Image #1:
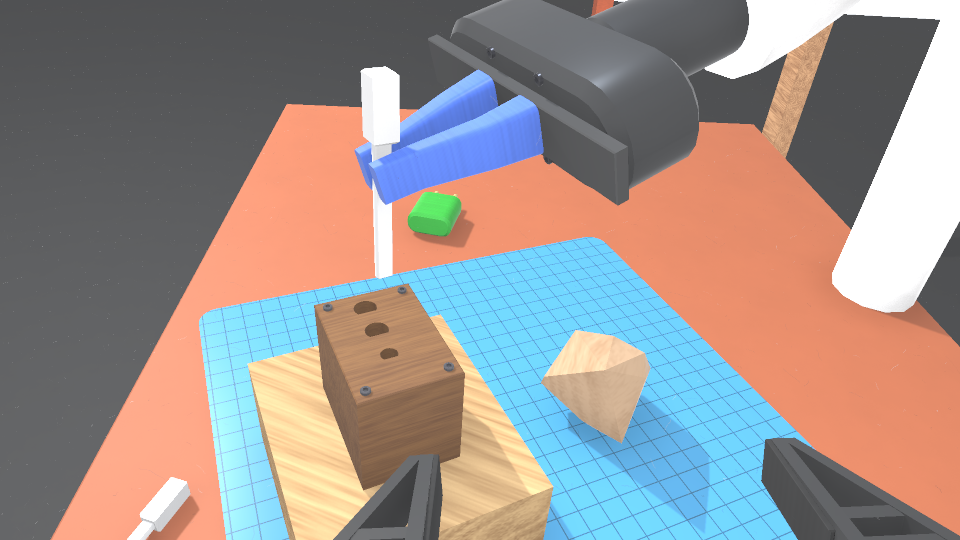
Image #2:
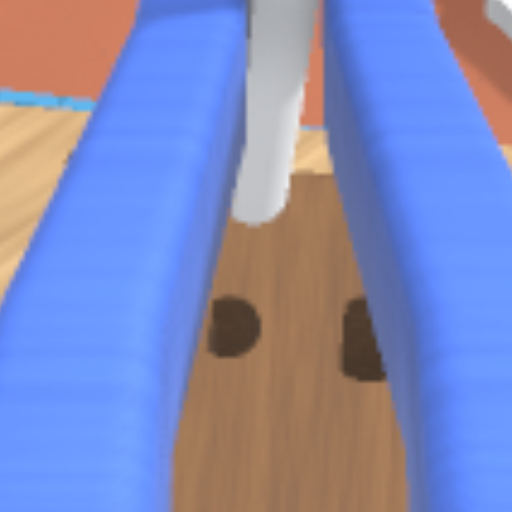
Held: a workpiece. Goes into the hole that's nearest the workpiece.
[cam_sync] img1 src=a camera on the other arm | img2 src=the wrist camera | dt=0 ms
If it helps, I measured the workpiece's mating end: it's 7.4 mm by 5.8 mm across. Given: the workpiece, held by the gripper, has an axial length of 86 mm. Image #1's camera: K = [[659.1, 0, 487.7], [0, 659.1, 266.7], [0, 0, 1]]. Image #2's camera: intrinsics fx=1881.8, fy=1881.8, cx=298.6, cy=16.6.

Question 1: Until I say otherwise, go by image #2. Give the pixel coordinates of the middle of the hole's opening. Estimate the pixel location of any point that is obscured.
(228, 326)

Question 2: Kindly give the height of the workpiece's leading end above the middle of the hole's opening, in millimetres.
41.7 mm

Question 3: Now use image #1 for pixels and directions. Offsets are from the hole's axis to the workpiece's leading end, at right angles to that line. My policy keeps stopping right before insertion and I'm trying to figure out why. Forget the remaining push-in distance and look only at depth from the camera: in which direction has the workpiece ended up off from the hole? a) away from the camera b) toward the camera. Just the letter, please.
a

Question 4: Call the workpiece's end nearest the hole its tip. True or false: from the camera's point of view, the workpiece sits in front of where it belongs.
False

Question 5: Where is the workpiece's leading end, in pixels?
(383, 275)

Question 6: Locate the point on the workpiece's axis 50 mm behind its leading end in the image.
(381, 164)

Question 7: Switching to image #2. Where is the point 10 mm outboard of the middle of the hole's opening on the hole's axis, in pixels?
(226, 298)

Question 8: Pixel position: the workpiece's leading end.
(252, 192)

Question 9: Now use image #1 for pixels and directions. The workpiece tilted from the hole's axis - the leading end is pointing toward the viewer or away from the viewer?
Toward

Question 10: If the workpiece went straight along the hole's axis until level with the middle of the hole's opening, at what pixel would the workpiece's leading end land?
(386, 349)

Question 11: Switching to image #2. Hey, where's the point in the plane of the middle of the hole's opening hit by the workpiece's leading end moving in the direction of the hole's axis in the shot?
(257, 328)

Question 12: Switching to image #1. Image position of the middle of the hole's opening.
(389, 354)

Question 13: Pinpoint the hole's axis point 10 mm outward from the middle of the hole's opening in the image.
(388, 337)

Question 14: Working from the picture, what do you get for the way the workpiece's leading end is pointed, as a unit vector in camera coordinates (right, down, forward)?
[-0.07, 0.85, 0.52]

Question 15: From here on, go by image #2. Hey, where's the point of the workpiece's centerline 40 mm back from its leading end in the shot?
(272, 22)
